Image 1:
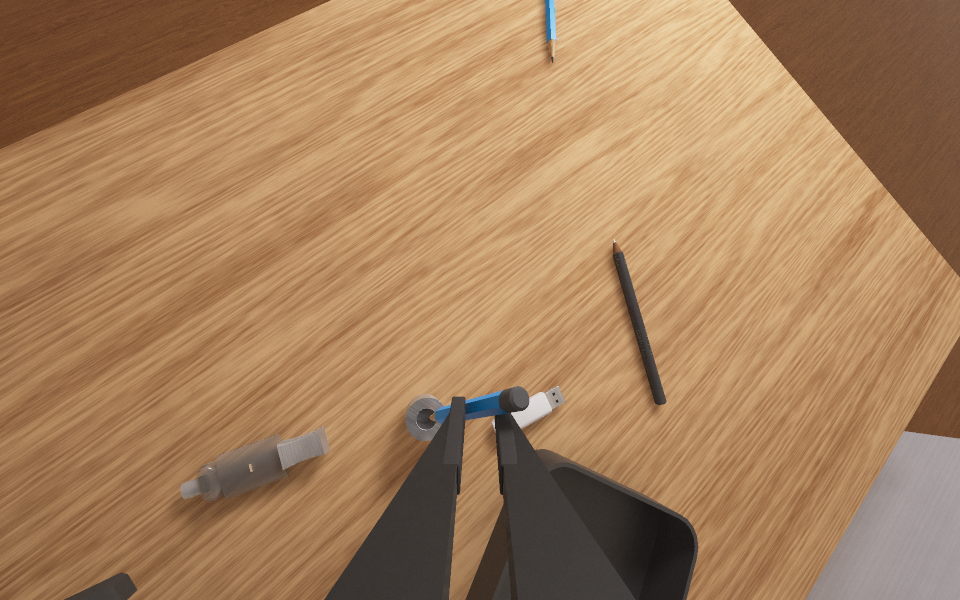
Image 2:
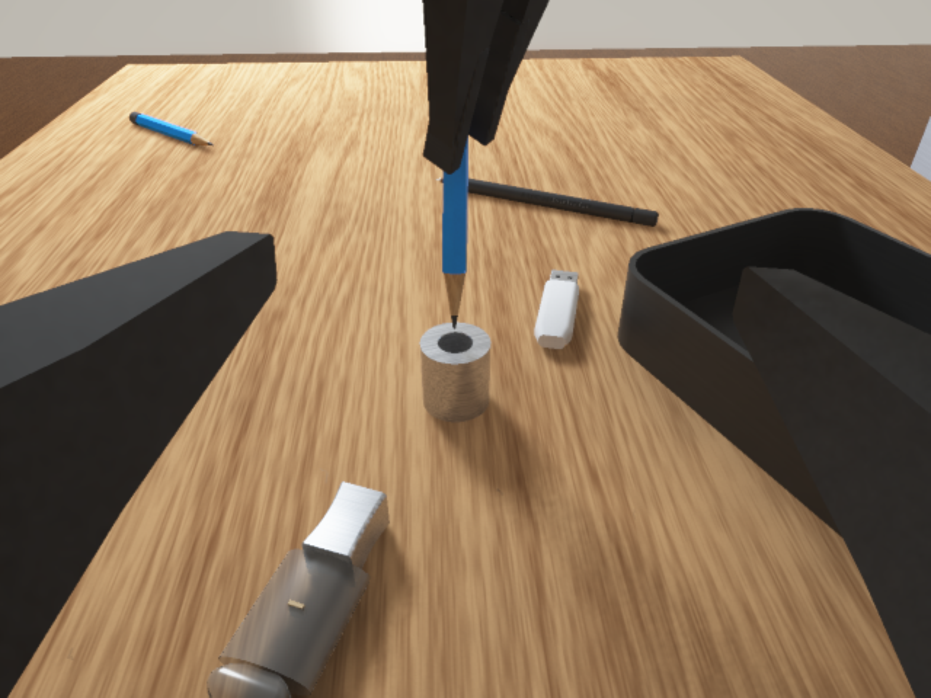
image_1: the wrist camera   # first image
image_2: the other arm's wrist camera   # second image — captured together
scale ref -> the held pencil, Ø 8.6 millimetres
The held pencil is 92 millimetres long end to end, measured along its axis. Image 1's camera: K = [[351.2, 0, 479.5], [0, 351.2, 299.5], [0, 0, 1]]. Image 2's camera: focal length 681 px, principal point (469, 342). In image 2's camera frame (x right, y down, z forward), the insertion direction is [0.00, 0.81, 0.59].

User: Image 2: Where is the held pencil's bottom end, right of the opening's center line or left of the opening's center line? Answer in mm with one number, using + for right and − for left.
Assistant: -0.3

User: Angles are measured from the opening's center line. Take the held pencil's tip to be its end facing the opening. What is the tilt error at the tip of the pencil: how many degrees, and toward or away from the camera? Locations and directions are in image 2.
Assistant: 20.5° toward the camera

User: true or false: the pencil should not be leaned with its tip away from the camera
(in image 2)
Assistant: false

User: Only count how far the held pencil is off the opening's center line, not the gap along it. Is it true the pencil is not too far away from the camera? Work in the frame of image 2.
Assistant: No

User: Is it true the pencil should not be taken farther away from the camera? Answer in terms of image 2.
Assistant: Yes

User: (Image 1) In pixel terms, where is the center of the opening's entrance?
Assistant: (426, 419)

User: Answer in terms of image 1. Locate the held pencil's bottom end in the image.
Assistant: (428, 418)

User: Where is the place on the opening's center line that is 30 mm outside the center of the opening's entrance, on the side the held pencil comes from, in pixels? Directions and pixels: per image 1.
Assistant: (430, 428)

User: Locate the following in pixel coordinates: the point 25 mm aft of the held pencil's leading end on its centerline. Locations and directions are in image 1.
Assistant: (446, 414)

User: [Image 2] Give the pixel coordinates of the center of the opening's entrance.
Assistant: (455, 342)

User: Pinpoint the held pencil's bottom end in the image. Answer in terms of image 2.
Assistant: (454, 328)

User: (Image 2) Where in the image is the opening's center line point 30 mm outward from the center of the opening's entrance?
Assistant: (454, 264)

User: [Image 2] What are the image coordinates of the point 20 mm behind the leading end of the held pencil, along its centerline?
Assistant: (454, 269)

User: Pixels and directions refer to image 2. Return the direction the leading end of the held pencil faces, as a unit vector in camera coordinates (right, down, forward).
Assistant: [-0.01, 0.96, 0.27]

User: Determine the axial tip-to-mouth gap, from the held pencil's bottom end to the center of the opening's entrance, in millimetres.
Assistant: 4.7

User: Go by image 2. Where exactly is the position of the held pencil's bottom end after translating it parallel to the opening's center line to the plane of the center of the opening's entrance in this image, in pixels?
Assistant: (454, 340)

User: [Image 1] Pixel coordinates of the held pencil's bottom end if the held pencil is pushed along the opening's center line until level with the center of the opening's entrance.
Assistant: (428, 417)

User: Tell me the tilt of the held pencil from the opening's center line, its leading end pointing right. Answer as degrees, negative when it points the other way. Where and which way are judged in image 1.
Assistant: -16.6
